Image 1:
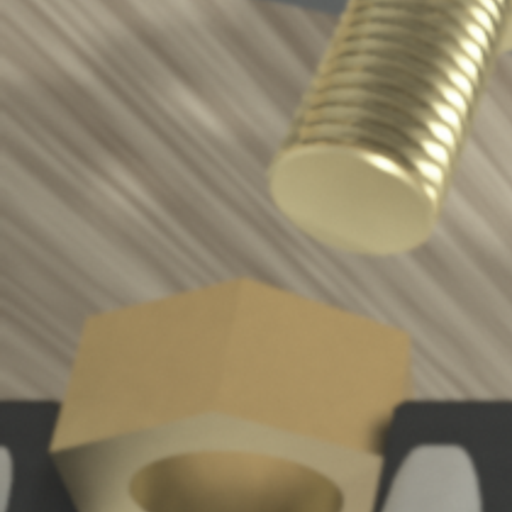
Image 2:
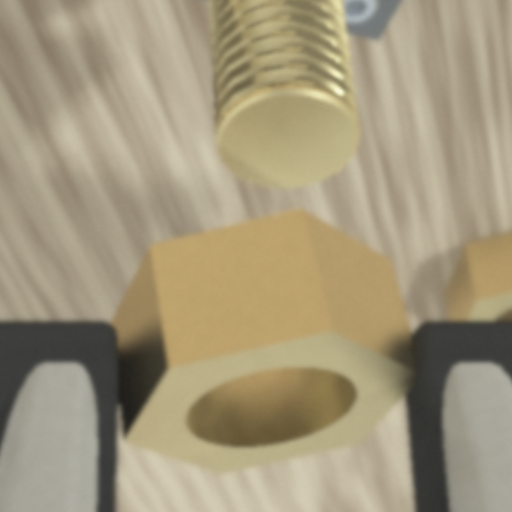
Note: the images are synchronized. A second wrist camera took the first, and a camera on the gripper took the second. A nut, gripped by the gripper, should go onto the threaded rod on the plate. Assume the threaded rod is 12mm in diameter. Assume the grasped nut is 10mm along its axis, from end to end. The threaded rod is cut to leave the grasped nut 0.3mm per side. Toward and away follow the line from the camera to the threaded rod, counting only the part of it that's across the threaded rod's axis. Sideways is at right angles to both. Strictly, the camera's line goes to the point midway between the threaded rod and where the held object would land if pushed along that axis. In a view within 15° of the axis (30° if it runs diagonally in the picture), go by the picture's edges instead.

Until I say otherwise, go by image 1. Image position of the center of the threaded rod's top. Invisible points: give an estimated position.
[351, 205]

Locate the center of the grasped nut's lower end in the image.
[264, 366]

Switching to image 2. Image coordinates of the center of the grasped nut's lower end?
[247, 289]

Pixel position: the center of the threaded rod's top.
[287, 143]

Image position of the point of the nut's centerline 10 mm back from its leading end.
[271, 406]

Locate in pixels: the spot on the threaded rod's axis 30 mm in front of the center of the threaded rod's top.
[314, 471]

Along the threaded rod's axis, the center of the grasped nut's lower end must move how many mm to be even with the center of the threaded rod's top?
12.4 mm

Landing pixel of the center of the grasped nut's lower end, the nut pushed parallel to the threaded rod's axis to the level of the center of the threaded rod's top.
[241, 170]

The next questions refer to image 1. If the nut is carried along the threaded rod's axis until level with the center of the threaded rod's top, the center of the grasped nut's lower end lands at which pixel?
[320, 235]

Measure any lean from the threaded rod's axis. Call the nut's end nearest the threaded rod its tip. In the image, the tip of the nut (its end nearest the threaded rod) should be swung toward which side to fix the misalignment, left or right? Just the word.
right

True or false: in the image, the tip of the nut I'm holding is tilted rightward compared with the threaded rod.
False

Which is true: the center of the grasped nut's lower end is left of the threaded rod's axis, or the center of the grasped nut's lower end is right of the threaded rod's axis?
left

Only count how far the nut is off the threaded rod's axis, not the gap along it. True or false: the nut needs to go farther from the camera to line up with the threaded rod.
False

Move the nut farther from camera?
No

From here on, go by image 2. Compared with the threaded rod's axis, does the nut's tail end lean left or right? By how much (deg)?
right, 7°

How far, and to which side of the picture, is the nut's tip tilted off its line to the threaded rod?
7° to the left
